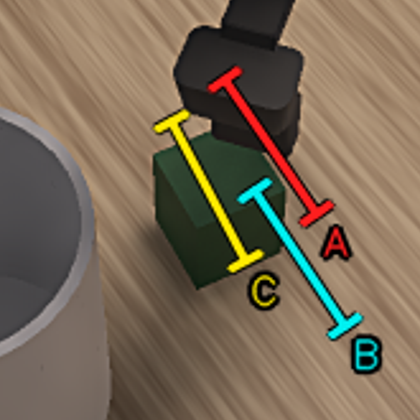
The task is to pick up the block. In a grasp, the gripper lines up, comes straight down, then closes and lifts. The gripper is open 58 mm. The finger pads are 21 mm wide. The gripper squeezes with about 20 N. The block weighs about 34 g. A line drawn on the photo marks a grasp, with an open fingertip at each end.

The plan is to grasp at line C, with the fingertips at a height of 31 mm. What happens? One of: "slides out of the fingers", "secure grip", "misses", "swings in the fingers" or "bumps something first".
secure grip
